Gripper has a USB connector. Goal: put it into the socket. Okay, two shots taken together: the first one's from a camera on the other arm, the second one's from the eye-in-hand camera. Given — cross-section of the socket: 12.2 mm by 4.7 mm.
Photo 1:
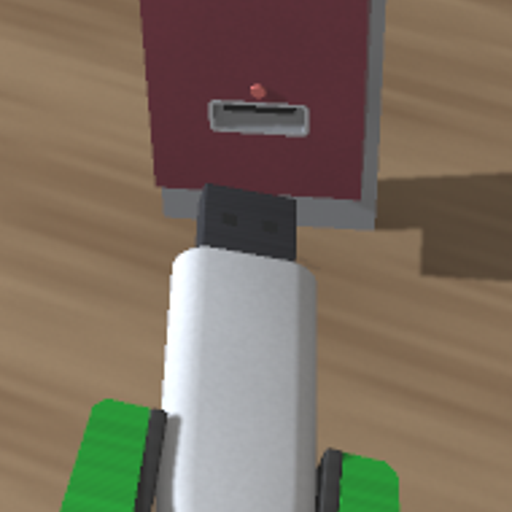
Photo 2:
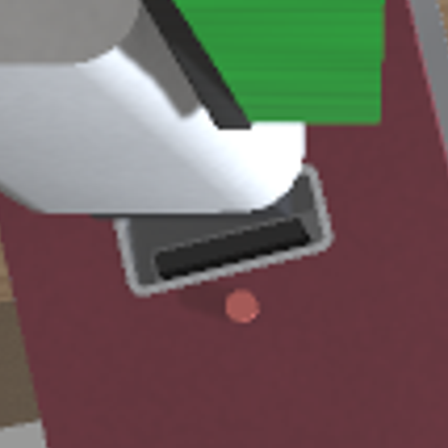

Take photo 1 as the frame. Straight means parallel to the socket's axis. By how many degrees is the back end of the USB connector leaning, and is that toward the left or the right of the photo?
4°, toward the right.
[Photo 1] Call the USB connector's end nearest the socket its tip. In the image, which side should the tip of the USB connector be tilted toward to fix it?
Right
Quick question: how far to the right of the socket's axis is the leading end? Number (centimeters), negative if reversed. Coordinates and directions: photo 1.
0.00
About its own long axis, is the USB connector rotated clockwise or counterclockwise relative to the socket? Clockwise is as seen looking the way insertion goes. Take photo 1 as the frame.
clockwise
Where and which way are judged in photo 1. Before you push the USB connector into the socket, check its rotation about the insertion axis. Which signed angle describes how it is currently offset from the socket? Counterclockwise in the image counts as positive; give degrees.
-15°
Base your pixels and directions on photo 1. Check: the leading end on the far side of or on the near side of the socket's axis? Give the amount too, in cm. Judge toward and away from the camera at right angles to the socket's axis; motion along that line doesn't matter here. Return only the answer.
far side, 0.01 cm
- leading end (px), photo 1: x=247, y=201
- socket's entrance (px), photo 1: x=258, y=118
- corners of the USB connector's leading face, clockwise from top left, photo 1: x=205, y=181, x=297, y=197, x=288, y=220, x=197, y=204
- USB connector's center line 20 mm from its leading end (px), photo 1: x=242, y=324
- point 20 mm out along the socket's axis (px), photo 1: x=242, y=230
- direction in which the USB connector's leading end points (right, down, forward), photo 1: [0.04, -0.72, 0.70]
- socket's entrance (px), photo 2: x=223, y=229
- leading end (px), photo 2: x=193, y=183
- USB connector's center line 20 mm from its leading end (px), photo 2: x=119, y=119
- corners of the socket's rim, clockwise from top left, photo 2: x=122, y=217, x=308, y=171, x=325, y=241, x=138, y=288
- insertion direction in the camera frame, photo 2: [0.02, 0.19, 0.98]
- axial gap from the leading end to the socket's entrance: 1.49 cm
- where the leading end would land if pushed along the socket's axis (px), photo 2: x=223, y=228
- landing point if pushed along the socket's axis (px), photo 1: x=258, y=118
